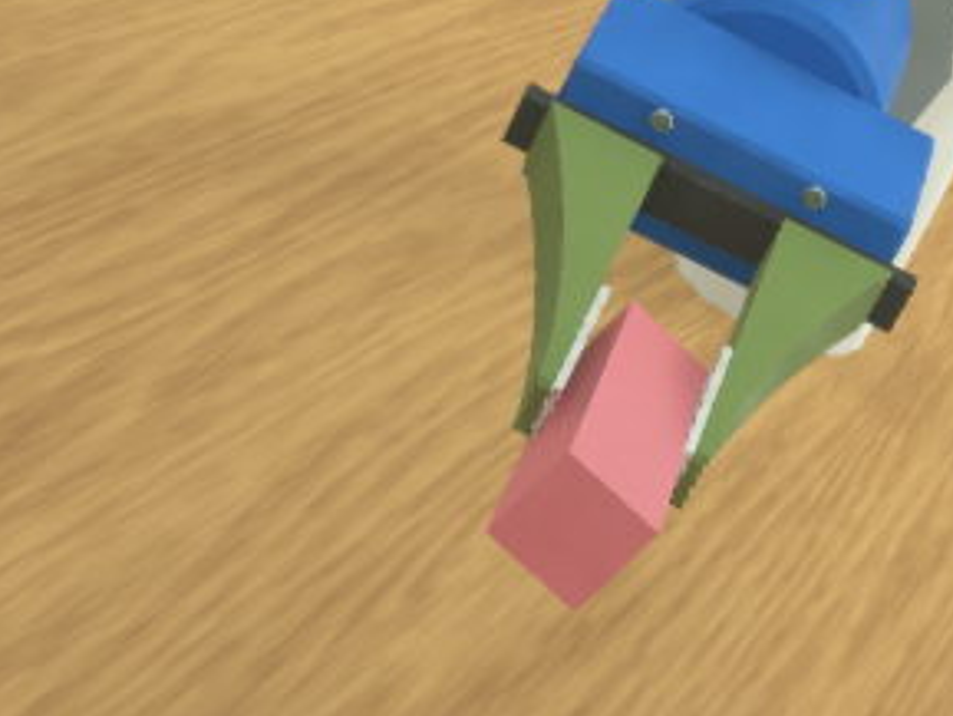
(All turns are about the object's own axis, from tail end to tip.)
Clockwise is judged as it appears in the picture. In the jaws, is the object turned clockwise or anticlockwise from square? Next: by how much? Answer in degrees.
clockwise, 18 degrees
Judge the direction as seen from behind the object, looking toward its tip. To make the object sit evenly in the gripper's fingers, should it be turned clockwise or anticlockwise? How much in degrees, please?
clockwise, 18 degrees
